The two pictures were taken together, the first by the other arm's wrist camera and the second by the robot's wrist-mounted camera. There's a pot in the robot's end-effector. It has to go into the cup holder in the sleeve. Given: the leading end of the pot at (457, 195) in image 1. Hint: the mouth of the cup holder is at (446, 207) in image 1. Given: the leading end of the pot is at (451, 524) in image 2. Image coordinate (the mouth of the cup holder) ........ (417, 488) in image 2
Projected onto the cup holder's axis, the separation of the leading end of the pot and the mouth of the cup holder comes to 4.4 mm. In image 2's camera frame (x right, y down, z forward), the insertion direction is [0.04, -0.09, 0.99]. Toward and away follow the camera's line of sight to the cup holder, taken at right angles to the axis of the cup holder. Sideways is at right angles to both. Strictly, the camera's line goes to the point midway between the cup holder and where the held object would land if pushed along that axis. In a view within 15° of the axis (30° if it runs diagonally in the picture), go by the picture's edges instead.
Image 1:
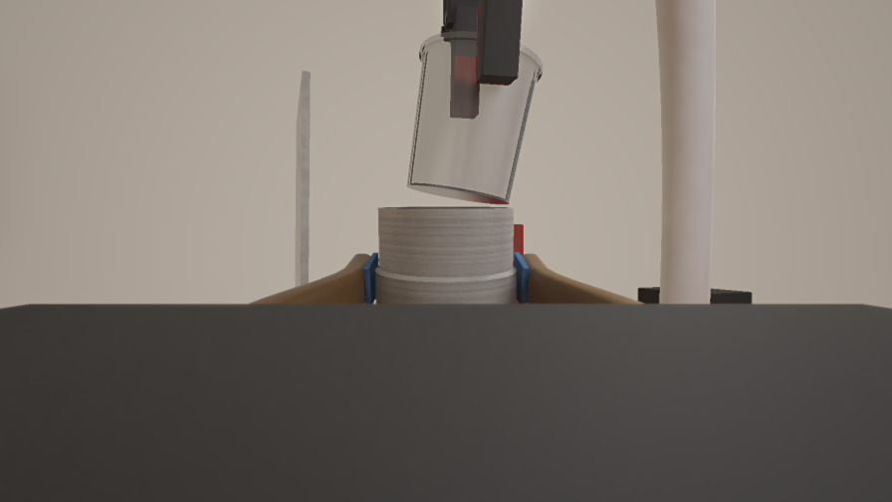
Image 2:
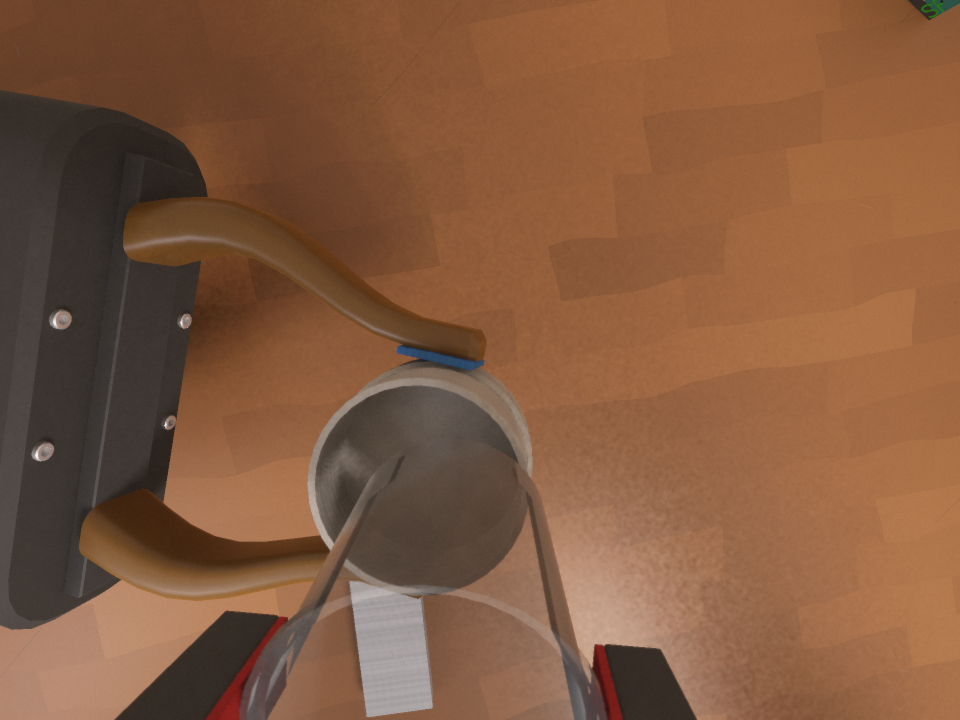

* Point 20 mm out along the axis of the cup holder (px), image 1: (446, 151)
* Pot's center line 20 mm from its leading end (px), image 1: (466, 143)
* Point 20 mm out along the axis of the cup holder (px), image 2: (399, 523)
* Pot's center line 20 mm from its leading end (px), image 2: (443, 586)
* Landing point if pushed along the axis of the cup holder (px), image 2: (453, 517)
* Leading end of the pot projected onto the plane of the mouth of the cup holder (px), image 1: (457, 207)
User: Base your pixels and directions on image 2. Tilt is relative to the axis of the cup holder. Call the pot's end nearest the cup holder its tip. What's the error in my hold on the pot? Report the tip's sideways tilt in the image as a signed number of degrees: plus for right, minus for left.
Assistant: -5.3°
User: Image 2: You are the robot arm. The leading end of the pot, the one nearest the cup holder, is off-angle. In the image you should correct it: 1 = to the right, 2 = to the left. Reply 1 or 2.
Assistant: 1
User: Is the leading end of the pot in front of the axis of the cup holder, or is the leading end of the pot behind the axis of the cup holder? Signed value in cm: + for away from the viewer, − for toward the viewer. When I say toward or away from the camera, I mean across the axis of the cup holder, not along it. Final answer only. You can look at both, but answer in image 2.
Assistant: 0.30
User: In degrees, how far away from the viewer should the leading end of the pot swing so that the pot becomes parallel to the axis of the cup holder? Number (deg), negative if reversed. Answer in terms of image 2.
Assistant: 9.1
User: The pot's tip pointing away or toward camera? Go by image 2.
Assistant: toward
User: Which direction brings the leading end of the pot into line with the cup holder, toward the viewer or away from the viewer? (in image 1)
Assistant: Toward
